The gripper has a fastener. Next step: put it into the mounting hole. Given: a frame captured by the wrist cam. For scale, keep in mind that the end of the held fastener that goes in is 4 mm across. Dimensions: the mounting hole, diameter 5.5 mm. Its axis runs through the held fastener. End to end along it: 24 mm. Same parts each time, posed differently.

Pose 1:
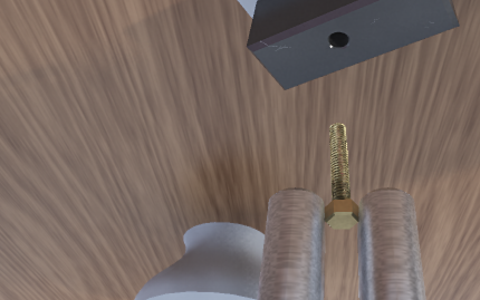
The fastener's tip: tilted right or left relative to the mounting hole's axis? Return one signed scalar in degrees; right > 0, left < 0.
-3
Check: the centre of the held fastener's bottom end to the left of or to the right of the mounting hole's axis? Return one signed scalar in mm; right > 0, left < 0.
0
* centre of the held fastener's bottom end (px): (337, 127)
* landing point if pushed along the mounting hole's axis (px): (338, 52)

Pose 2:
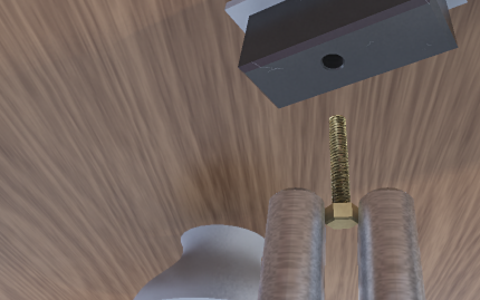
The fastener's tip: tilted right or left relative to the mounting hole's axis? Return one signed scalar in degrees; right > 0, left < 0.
-3
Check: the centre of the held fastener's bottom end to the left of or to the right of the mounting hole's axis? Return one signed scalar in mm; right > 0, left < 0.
1
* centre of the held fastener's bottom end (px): (337, 118)
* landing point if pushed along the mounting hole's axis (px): (337, 57)

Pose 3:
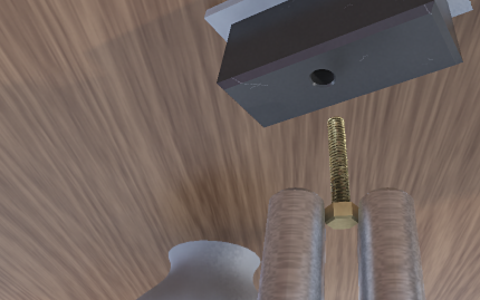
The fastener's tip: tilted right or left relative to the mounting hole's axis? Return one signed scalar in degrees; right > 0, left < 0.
-4
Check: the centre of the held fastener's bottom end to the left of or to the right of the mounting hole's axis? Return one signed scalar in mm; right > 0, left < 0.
3
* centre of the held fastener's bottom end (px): (335, 120)
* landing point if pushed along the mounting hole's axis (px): (336, 94)

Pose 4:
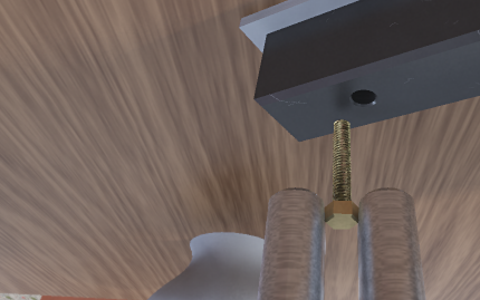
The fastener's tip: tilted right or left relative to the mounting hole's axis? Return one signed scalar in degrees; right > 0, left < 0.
-2
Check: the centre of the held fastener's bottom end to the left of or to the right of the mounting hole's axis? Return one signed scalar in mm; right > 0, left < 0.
-5
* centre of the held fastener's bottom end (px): (341, 124)
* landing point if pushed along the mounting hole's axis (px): (342, 114)

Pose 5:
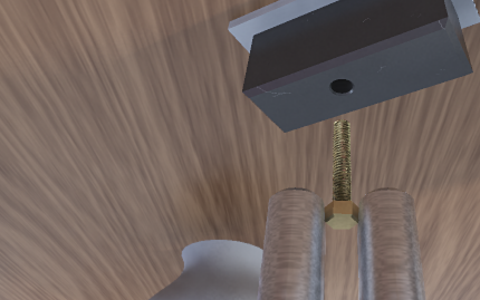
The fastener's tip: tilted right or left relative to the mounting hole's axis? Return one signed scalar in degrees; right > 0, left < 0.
0
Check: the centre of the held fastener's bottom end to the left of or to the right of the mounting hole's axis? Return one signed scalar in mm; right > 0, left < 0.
0
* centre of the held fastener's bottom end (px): (341, 124)
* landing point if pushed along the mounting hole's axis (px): (341, 87)

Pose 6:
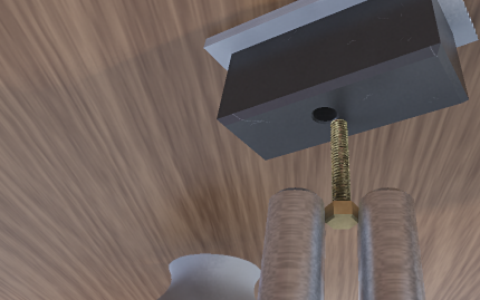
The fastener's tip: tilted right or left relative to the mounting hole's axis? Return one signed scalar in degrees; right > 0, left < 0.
-2
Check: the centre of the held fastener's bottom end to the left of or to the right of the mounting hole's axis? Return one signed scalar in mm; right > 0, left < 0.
3
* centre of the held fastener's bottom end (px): (338, 123)
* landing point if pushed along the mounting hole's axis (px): (338, 122)
